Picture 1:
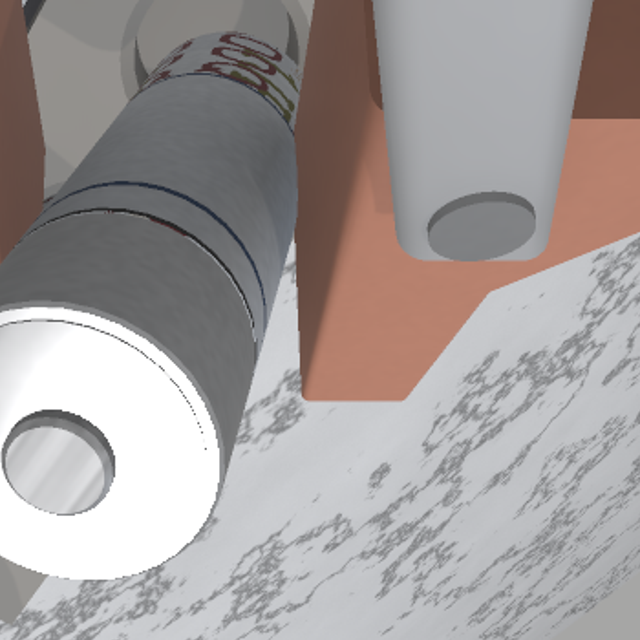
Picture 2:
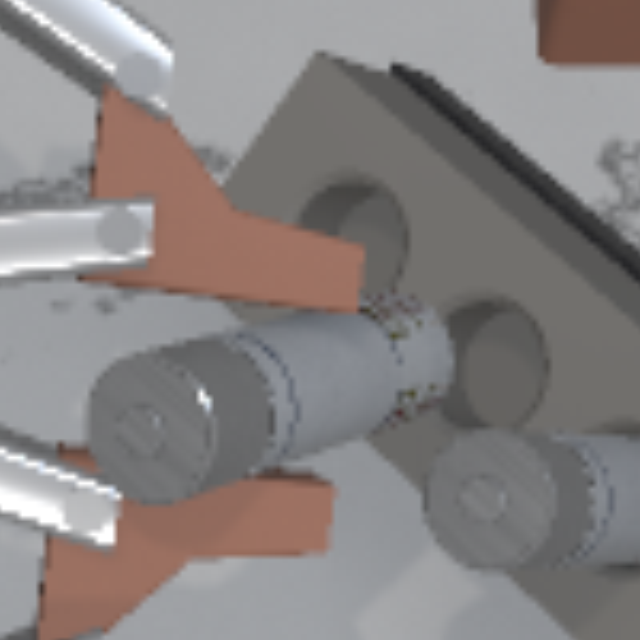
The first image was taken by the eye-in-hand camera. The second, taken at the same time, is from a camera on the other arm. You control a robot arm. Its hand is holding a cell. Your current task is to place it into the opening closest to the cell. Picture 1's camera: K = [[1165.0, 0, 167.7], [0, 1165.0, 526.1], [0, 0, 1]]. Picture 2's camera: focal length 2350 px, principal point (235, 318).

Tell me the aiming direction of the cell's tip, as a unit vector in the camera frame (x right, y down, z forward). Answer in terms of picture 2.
[0.52, -0.12, 0.85]
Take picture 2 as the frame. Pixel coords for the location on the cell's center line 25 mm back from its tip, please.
(282, 390)
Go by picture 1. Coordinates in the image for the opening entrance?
(216, 63)
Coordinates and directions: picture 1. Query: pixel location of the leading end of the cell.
(228, 127)
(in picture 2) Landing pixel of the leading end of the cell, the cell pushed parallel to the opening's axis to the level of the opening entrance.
(477, 365)
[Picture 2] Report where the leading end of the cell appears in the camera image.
(396, 356)
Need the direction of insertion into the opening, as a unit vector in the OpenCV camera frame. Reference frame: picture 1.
[0.00, -0.57, 0.82]
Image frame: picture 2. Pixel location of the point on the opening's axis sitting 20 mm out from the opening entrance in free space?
(401, 358)
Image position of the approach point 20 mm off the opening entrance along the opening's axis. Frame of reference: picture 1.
(225, 123)
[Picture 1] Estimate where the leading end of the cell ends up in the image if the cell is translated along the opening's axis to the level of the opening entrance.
(218, 62)
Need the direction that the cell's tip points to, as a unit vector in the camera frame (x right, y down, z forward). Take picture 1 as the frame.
[0.19, -0.56, 0.80]
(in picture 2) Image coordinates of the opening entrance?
(477, 367)
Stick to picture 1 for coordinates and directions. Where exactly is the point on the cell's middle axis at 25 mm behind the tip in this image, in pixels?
(168, 245)
